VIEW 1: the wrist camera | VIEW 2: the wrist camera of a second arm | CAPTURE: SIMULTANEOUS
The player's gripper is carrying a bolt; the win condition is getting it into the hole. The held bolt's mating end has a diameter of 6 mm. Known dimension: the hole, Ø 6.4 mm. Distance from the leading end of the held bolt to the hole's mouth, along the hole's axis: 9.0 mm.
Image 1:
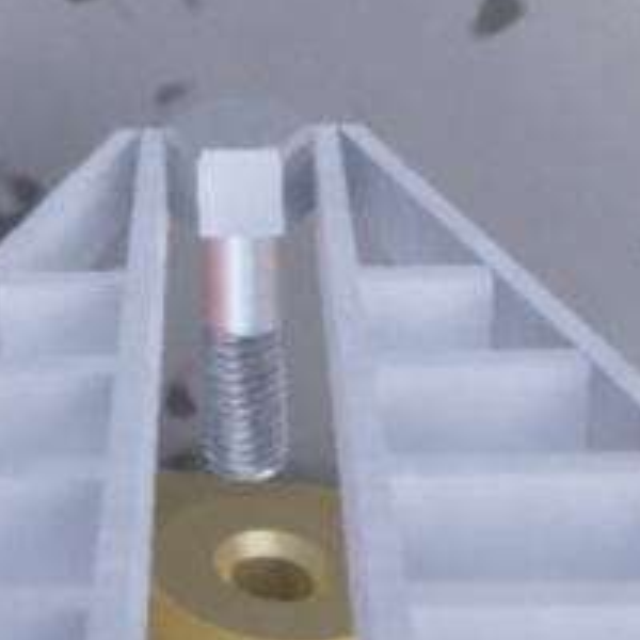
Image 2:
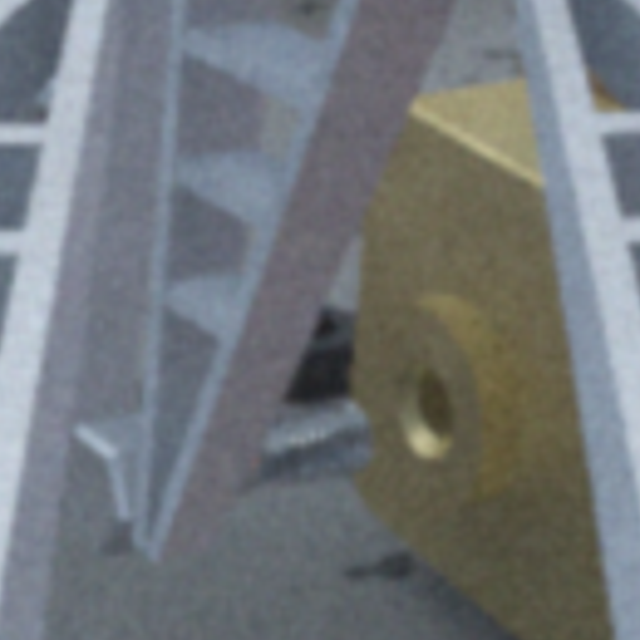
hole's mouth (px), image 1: [274, 565]
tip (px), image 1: [246, 458]
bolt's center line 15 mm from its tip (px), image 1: [242, 275]
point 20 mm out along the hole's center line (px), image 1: [306, 321]
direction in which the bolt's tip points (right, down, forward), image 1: [0.04, 0.92, 0.38]
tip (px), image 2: [353, 436]
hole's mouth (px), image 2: [424, 408]
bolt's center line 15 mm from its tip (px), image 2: [207, 467]
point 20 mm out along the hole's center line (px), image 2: [220, 451]
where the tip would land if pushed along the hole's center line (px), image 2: [443, 416]
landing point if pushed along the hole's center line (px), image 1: [232, 565]
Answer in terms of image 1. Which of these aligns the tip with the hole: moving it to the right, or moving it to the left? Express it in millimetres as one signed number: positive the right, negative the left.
+3.0
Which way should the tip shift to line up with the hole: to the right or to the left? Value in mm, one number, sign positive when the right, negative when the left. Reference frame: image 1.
+3.0
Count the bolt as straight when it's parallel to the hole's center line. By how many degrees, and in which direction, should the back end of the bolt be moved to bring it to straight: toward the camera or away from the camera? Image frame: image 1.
5°, away from the camera
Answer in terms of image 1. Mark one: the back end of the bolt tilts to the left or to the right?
left
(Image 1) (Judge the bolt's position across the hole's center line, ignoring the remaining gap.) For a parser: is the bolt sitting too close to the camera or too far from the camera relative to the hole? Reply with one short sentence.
It is too close to the camera.
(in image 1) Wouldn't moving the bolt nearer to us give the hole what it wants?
No
